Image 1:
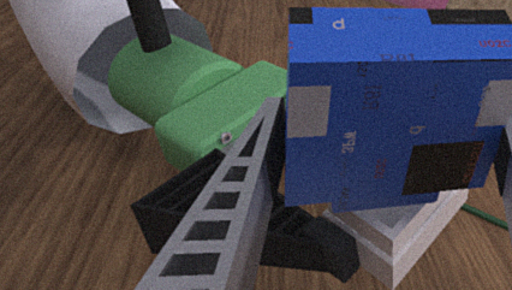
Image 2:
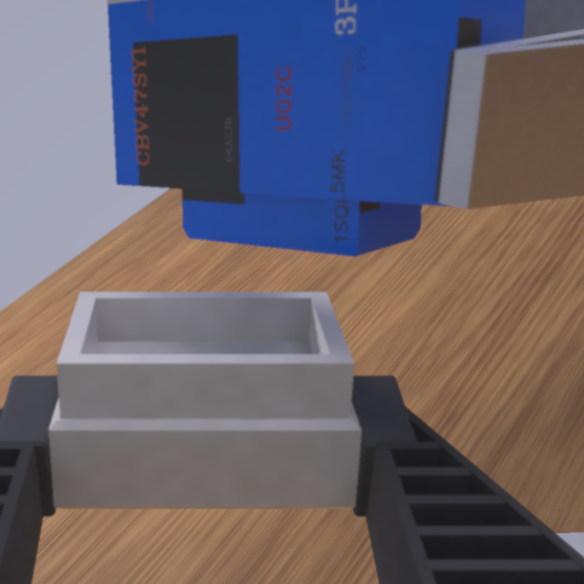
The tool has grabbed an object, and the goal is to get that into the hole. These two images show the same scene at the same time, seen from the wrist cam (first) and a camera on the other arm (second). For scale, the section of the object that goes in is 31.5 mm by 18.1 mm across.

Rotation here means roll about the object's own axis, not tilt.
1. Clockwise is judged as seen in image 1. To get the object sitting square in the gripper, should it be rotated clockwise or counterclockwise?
Clockwise
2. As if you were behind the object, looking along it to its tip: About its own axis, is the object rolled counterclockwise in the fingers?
Yes
